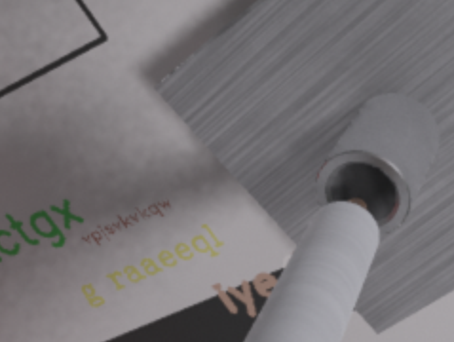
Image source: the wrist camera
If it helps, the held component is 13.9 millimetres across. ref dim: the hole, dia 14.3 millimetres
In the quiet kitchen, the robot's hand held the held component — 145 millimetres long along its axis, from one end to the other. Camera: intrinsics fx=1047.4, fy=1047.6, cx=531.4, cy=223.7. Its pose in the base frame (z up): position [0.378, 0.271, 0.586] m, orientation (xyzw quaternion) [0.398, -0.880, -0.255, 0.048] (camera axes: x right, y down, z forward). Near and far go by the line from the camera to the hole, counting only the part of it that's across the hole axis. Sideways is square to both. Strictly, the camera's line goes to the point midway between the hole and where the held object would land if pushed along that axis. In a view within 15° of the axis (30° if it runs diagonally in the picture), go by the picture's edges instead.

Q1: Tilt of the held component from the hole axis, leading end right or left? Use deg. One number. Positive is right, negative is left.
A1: -2
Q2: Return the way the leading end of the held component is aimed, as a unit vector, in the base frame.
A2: [-0.01, 0.13, -0.99]
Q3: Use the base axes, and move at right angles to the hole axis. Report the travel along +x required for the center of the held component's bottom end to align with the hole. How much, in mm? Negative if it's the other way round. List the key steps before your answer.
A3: Move right ≈ -0.1 mm, along [-0.96, -0.30, 0.00]
Move farther from the camera ≈ -0.1 mm, along [-0.30, 0.96, 0.00]
x: -0.1 × -0.96 + -0.1 × -0.3 = 0.1 mm
=> 0.1
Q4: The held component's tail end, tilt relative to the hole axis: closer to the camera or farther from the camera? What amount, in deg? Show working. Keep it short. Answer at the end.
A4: Leading end at [360, 199]
50 mm back along its center line: [307, 313]
If it were straight, that would be at [284, 336]
The difference has a component of 29.5 px closer to the camera
At about 4.62 px/mm, that's 29.5 / 4.62 = 6.4 mm
Its tail end leans asin(6.4 / 50) = 7° that way, so its leading end points farther from the camera
=> 7° closer
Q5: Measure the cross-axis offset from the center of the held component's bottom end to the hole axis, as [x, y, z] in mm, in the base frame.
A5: [0.1, -0.1, 0.0]
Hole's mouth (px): [362, 195]
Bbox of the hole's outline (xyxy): [329, 165, 395, 224]
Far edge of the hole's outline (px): [348, 219]
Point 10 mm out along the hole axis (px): [349, 218]
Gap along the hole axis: 1.5 mm
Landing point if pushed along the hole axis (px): [362, 195]
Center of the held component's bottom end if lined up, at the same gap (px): [360, 198]
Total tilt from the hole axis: 8°
